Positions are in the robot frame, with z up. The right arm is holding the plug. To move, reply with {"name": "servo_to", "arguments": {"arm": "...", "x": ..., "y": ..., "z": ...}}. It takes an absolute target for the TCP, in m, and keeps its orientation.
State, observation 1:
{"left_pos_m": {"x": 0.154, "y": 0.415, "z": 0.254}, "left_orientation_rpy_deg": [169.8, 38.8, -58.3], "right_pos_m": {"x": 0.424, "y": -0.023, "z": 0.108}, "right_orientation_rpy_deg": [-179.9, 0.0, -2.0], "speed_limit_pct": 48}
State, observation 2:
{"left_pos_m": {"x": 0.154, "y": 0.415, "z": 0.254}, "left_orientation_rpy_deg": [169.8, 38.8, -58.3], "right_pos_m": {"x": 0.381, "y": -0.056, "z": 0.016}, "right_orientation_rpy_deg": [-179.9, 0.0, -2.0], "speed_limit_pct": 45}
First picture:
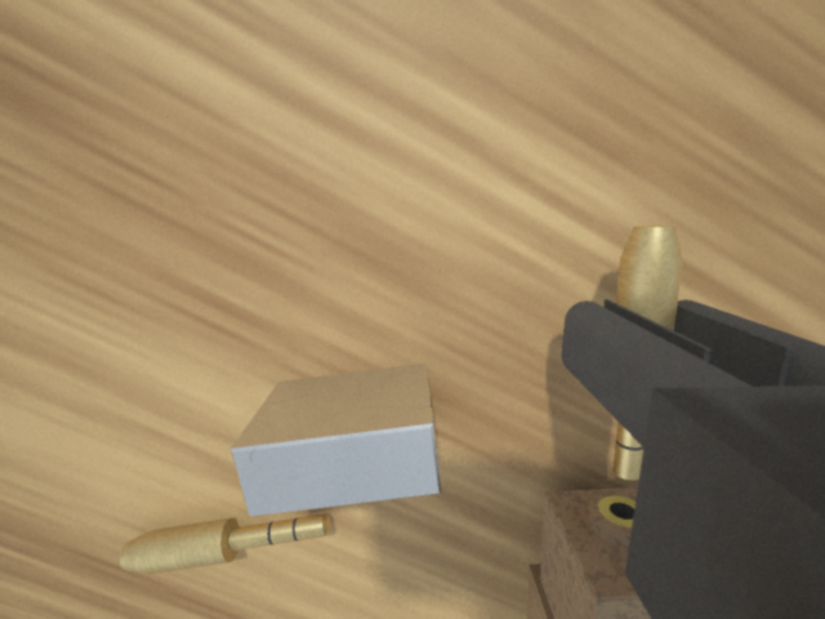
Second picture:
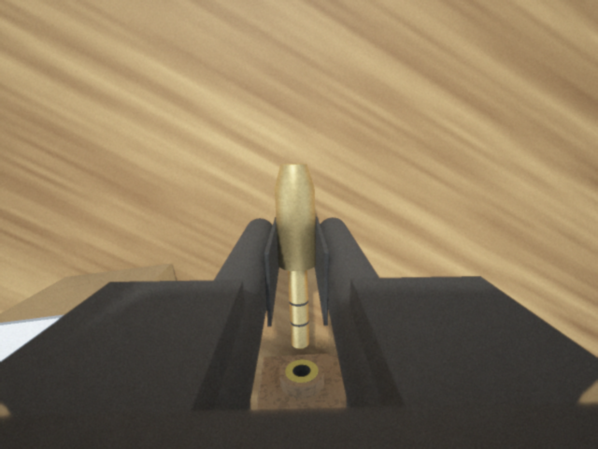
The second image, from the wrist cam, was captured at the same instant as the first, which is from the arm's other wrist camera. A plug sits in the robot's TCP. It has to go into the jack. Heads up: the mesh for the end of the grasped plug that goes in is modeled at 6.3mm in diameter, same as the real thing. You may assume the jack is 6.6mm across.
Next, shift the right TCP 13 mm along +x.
{"name": "servo_to", "arguments": {"arm": "right", "x": 0.394, "y": -0.056, "z": 0.016}}
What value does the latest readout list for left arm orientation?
[169.8, 38.8, -58.3]
